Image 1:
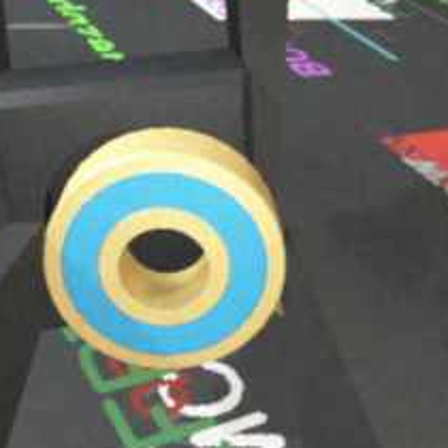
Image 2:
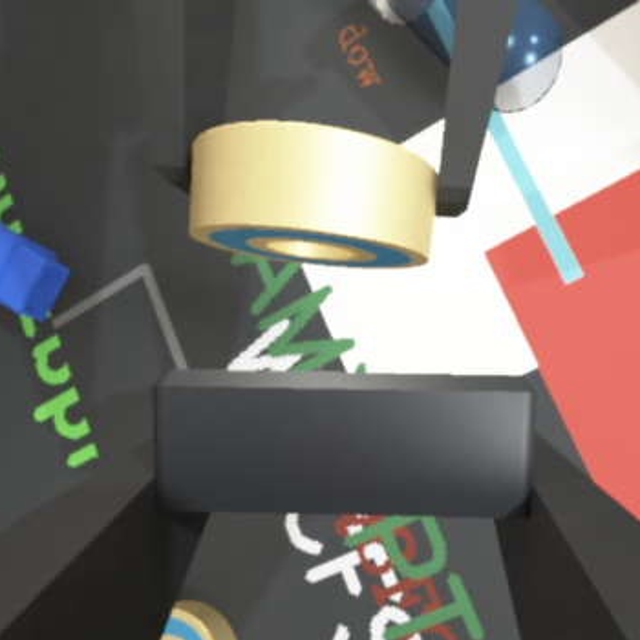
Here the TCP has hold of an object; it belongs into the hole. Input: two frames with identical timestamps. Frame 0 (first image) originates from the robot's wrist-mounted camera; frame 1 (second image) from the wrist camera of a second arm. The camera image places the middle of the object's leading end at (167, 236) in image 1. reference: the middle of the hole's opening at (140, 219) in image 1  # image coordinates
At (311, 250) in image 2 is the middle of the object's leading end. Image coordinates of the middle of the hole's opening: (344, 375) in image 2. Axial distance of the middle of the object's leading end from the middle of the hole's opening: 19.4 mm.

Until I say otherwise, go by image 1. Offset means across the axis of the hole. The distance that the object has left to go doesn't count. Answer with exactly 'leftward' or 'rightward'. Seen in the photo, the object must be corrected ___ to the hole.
leftward
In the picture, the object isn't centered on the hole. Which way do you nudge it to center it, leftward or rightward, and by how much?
Leftward, 5 mm
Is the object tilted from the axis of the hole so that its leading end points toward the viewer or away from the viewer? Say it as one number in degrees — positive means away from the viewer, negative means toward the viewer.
4
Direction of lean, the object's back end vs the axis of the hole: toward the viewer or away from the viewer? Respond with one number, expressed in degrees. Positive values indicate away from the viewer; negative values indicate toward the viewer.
-4
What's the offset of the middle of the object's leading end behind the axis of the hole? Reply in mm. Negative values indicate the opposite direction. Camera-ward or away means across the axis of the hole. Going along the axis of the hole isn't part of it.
-6
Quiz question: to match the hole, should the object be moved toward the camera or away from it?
Away from it
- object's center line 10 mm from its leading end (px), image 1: (164, 263)
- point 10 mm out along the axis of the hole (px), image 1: (140, 243)
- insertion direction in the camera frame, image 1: [-0.05, -0.51, 0.86]
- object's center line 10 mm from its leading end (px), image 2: (317, 183)
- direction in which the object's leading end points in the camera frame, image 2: [-0.10, 0.98, 0.18]
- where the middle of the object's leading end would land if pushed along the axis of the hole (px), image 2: (311, 374)
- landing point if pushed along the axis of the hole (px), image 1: (162, 189)
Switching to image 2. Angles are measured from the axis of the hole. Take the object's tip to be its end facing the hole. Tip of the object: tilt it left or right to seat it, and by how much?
Right by 4°
